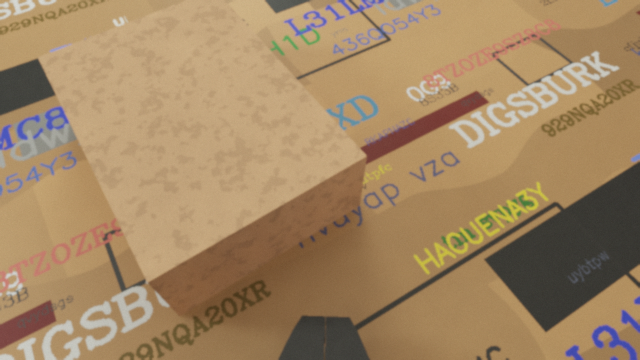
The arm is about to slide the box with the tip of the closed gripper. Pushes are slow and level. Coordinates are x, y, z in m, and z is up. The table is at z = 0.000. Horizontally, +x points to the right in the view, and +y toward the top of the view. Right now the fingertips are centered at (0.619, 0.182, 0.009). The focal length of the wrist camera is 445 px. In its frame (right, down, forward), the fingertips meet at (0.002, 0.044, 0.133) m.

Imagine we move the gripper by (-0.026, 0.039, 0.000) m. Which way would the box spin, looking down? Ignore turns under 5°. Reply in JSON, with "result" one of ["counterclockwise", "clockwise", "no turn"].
{"result": "no turn"}

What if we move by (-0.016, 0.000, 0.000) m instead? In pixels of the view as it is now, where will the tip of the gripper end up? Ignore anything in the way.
(273, 326)

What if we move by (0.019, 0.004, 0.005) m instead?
(388, 308)

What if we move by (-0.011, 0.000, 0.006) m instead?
(286, 320)
